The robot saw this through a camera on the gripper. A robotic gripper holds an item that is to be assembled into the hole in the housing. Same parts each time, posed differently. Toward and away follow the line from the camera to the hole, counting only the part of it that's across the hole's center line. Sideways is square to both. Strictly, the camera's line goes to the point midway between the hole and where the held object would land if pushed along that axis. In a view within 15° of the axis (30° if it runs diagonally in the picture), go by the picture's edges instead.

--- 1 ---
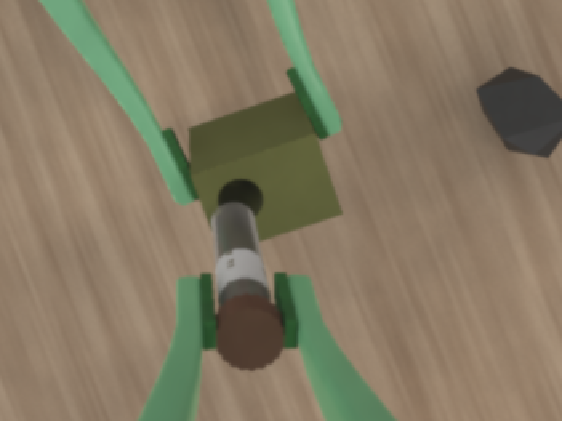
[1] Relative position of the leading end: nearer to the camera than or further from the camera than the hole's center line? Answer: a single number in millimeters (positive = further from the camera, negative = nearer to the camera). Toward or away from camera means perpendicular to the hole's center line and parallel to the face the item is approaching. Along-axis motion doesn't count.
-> 2

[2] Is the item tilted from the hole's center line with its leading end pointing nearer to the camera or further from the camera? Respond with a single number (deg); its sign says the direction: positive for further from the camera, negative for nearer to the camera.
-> 0.0

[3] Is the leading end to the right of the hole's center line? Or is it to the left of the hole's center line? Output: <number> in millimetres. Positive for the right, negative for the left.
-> -2

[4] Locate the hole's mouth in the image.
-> [240, 200]

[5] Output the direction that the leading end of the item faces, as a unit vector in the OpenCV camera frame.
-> [0.01, -0.27, 0.96]

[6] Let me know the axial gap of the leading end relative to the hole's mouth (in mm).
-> 8 mm

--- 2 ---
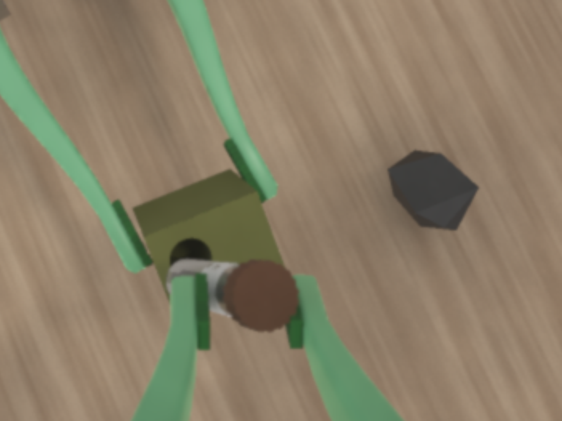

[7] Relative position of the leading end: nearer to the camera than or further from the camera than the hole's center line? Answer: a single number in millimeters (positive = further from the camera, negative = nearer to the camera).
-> -3

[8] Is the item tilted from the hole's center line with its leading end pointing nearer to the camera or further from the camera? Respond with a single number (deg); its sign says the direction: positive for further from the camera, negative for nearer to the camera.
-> 7.6

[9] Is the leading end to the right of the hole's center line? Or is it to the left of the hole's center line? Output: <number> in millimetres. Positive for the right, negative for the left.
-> -3

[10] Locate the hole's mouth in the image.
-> [190, 259]

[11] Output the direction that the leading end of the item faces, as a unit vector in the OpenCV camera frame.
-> [-0.26, 0.15, 0.95]

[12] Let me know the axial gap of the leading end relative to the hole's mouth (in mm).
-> 22 mm

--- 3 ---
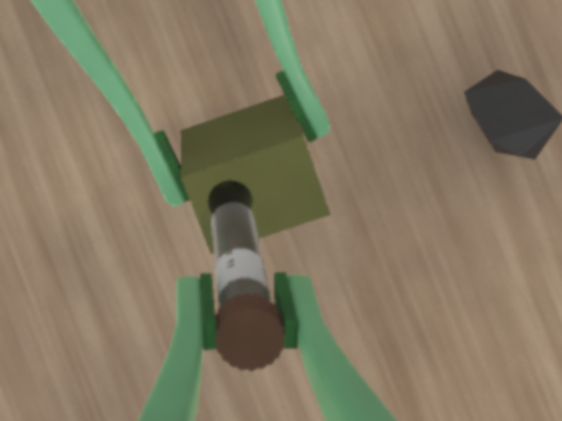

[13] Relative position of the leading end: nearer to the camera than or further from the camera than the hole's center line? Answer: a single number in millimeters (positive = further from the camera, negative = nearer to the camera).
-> 0

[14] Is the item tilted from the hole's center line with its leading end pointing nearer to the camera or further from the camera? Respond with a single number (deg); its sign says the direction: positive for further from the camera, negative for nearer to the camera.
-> 0.0

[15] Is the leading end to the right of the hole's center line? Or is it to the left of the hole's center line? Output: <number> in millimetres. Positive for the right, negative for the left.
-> 0

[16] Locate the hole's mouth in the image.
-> [230, 201]

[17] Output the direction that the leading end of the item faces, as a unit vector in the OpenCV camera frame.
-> [0.01, -0.27, 0.96]

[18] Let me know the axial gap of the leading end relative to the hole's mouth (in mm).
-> 12 mm

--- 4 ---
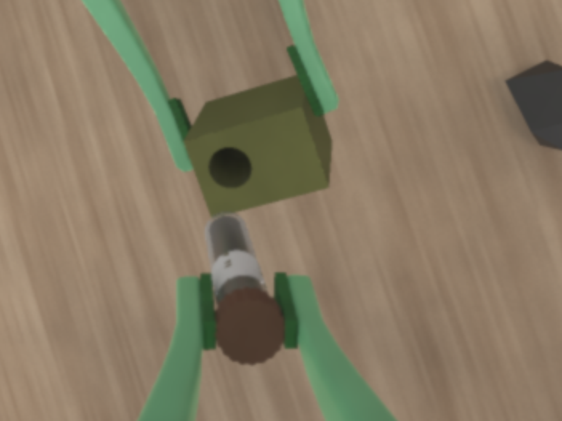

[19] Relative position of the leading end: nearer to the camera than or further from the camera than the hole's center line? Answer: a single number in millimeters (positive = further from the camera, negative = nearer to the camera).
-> 7

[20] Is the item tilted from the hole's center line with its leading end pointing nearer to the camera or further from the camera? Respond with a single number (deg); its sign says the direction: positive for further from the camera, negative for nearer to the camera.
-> 7.6

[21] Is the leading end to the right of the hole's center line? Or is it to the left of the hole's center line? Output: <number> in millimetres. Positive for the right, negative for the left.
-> 4

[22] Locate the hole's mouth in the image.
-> [230, 167]

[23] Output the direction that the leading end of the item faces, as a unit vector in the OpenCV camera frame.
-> [-0.03, -0.19, 0.98]

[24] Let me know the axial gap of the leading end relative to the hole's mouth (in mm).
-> 20 mm

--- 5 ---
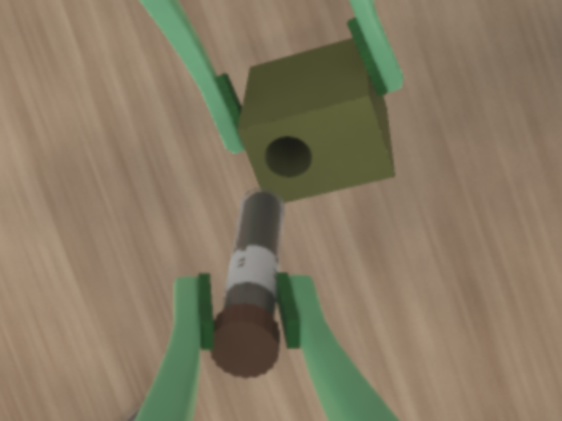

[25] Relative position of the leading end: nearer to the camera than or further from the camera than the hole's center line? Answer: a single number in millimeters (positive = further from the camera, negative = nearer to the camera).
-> 9

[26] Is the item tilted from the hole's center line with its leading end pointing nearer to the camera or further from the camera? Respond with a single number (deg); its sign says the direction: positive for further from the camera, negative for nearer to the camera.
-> 2.5

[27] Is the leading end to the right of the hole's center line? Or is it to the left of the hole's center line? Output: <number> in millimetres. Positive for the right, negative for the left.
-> -5

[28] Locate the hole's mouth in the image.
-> [288, 157]

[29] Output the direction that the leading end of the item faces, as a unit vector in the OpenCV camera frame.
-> [0.16, -0.38, 0.91]

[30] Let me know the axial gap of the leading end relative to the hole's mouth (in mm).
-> 8 mm

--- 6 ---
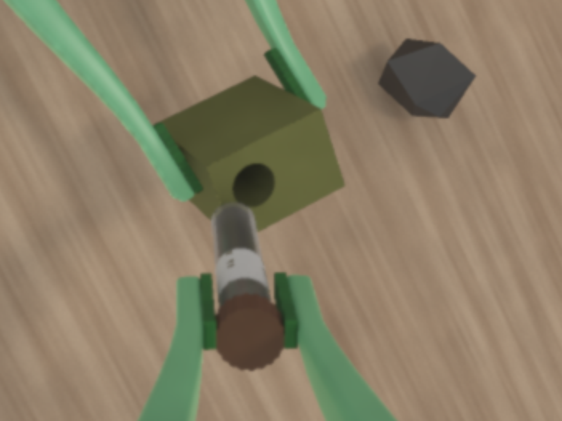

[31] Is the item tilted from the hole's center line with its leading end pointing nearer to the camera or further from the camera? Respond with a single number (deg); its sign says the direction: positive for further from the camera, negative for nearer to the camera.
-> 14.4

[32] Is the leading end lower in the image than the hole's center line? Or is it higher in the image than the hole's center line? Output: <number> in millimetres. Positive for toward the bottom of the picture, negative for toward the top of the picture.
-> 9

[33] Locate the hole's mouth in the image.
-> [253, 185]

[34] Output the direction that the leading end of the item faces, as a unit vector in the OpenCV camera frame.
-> [0.01, -0.27, 0.96]

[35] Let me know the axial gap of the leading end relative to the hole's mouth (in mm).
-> 3 mm

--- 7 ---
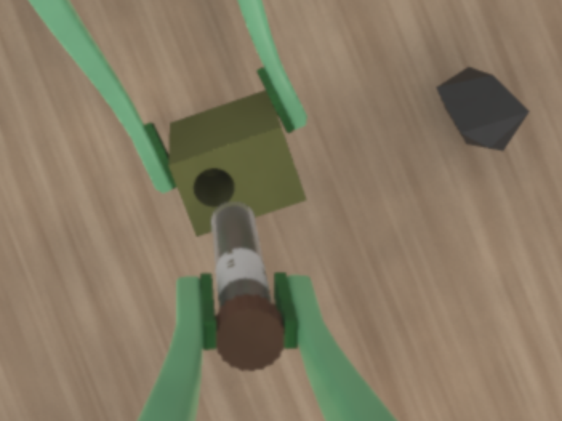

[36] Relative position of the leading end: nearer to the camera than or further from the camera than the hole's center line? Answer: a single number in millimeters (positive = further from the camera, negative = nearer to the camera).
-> -3

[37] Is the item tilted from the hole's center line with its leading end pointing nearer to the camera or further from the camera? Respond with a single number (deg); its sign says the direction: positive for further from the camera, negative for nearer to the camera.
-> -0.5

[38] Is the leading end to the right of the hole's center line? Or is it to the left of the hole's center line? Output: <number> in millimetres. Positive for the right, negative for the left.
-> 4

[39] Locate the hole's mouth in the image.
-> [214, 187]

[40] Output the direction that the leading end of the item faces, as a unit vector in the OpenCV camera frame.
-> [0.01, -0.27, 0.96]

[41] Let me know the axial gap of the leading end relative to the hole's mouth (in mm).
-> 30 mm

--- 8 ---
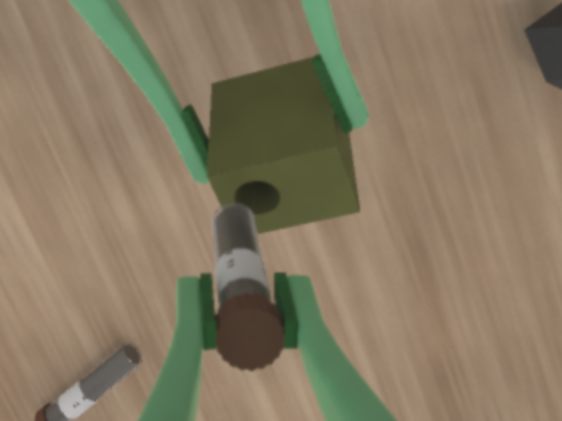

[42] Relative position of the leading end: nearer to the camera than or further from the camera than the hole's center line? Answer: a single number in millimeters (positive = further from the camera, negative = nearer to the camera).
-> 0

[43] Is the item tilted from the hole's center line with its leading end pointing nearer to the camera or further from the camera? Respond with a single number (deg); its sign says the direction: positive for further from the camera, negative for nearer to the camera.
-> 21.4

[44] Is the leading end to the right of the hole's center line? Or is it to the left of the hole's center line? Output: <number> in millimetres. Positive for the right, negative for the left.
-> -6

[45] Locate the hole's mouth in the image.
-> [257, 197]

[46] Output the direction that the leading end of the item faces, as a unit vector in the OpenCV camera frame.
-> [0.01, -0.27, 0.96]

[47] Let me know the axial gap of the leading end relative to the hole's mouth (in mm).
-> 7 mm
